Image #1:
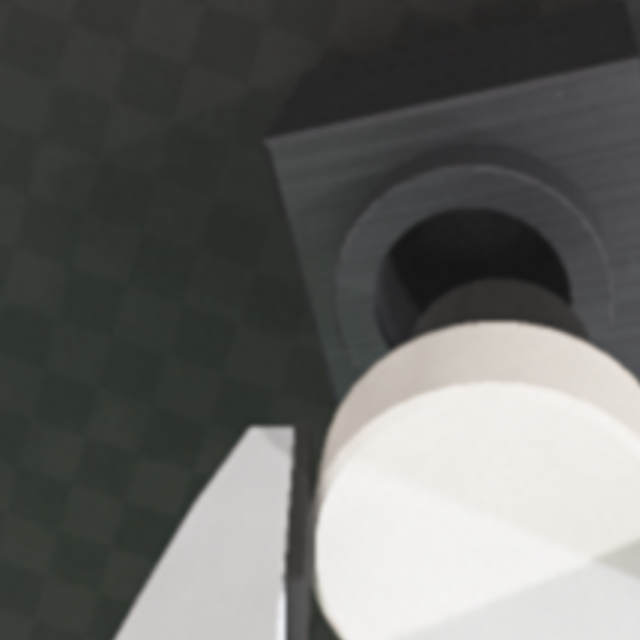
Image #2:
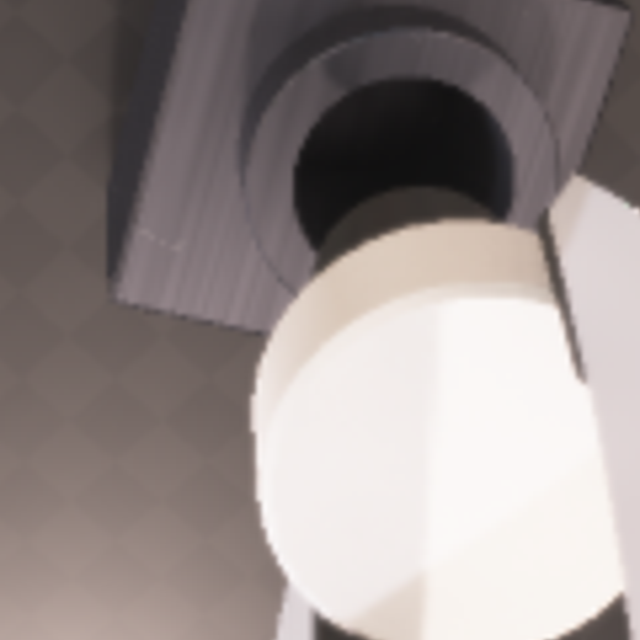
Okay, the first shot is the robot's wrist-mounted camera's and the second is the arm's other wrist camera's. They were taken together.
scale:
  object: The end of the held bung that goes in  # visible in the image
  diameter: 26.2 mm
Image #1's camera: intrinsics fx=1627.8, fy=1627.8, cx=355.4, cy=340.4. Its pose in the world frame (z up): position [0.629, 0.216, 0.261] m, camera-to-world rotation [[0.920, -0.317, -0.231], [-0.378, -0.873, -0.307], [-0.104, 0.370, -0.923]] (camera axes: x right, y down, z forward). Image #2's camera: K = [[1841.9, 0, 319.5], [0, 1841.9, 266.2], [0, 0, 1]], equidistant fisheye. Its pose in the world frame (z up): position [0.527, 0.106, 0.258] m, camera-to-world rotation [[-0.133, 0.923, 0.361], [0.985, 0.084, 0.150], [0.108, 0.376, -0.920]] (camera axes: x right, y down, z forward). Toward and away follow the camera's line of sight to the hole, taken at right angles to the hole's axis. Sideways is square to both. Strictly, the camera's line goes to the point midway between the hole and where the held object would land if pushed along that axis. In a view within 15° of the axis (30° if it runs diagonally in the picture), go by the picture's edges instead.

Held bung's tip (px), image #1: (499, 366)
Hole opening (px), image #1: (472, 302)
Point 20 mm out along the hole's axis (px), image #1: (465, 359)
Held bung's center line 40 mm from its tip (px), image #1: (496, 538)
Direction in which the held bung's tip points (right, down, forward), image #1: [0.09, -0.41, 0.91]
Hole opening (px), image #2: (404, 185)
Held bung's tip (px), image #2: (416, 288)
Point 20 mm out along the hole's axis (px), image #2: (433, 247)
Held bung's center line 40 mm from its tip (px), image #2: (469, 463)
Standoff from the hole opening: 22.2 mm
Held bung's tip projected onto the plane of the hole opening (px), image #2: (387, 215)
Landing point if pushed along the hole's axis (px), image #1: (503, 302)
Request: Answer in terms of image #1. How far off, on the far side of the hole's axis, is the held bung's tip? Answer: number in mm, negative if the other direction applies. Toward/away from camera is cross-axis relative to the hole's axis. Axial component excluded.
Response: -0.3
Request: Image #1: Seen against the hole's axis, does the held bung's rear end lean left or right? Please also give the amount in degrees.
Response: Right, 1 degree
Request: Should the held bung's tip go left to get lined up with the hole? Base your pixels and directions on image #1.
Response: Yes
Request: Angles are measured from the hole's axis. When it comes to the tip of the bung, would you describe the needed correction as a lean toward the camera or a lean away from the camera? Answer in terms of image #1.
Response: Away
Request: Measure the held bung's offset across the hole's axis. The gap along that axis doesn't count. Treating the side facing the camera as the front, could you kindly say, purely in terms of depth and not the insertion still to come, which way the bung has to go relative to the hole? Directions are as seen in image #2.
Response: Toward the front
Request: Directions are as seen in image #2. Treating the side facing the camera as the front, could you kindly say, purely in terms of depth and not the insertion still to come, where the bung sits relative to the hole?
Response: Behind it
